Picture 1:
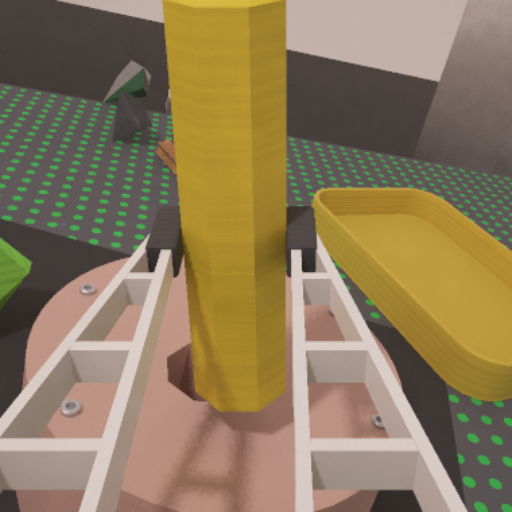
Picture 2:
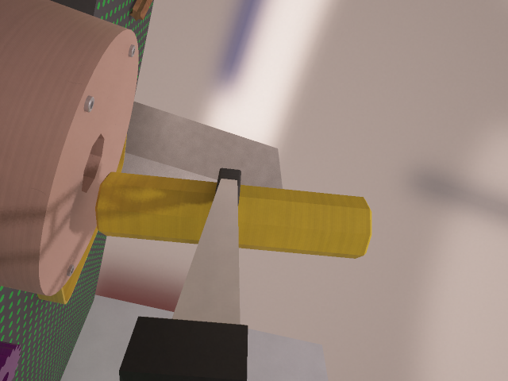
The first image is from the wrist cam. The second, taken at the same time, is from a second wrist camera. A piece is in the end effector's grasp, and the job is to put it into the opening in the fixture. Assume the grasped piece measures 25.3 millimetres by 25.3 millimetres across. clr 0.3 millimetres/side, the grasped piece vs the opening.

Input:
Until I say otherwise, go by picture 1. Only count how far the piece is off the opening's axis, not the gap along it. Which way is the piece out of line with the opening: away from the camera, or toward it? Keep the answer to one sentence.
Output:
It is out of line toward the camera.
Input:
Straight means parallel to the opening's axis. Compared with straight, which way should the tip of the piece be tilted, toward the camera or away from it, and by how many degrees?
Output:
Toward the camera, 4°
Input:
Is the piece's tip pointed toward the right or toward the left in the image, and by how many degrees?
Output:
Toward the right, 13°
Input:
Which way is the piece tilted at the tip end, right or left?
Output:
Right
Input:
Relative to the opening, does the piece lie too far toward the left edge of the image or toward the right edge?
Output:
It lies too far toward the right edge.
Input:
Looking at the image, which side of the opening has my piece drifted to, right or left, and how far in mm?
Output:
Right, 10.3 mm
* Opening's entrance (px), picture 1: (208, 371)
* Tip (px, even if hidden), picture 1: (241, 381)
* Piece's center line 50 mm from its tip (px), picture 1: (235, 232)
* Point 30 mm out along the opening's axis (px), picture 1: (228, 293)
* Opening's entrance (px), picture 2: (93, 163)
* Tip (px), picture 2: (105, 203)
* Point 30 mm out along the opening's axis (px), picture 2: (161, 183)
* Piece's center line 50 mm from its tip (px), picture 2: (224, 215)
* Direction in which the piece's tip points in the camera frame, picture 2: [-0.99, -0.10, -0.05]
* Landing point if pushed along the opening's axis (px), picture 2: (79, 196)
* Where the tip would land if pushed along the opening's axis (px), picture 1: (233, 409)
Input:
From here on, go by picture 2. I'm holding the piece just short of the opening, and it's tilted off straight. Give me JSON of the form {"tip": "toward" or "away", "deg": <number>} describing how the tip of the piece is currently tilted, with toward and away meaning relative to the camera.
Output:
{"tip": "away", "deg": 10}
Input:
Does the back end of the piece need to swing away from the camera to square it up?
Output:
Yes
